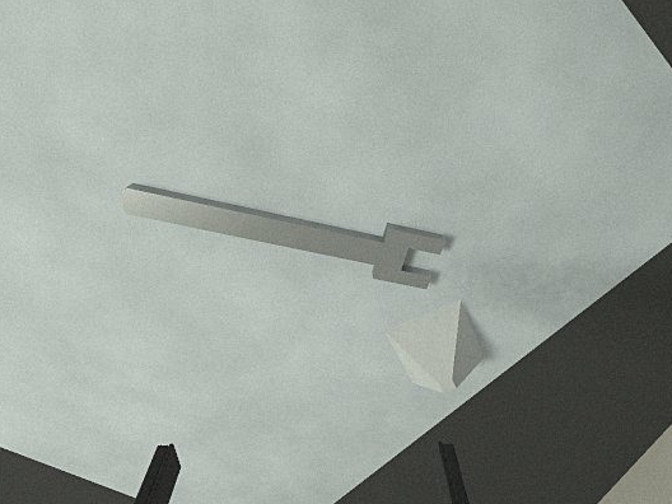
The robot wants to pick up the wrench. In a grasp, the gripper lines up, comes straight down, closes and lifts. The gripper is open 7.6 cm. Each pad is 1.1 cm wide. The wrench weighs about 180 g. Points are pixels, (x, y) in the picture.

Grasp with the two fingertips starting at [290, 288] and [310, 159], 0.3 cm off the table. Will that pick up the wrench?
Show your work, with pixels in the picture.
Way in: clear.
The fingers overlap it by 0.5 cm from their tips.
Width at the pads: 1.3 cm
Once gripped, the pads press on it head-on.
Weight: about 180 g
Center of mass: [301, 234], 0.2 cm horizontally from the middle of where it's gripped
The pads can hold that.
Answer: Yes
